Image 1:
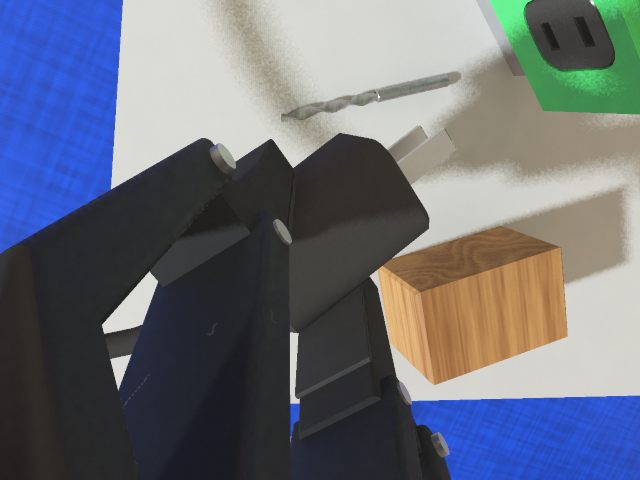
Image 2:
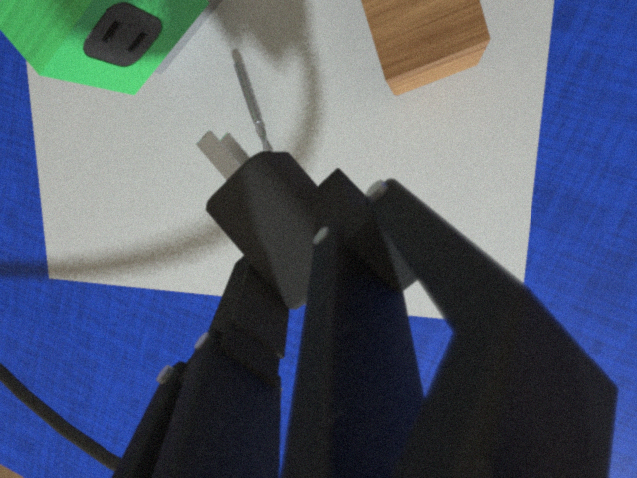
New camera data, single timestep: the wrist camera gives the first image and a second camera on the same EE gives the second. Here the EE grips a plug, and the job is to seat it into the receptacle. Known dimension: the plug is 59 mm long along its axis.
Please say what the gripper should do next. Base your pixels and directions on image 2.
It's lined up and straight, so slide it straight in.

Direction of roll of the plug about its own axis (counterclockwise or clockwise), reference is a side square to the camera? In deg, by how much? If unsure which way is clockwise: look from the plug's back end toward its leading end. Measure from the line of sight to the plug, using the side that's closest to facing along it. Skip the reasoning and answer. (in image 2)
Counterclockwise, 20°

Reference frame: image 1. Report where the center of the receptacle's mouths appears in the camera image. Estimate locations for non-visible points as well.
(566, 34)

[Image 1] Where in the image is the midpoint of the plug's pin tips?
(437, 136)

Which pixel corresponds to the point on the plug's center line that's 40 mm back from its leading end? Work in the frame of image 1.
(312, 233)

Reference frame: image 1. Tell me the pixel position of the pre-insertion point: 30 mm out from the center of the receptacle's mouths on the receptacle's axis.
(478, 103)

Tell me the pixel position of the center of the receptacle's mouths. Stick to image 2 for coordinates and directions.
(125, 37)

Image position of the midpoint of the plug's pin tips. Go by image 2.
(212, 138)

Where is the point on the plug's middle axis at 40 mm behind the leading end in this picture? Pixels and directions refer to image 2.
(293, 232)

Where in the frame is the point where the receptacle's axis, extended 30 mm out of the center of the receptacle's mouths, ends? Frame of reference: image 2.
(184, 106)

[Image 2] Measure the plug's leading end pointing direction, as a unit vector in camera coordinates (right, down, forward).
[-0.65, -0.76, 0.02]

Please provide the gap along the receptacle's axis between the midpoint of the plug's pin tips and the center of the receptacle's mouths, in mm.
44 mm

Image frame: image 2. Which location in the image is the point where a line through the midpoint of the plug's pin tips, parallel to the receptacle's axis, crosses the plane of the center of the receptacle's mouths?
(125, 36)

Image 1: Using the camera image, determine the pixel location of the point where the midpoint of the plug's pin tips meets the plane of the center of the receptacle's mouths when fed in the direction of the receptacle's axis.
(566, 34)

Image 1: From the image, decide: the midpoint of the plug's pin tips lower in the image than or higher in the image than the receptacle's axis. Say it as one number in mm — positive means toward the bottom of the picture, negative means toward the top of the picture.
0
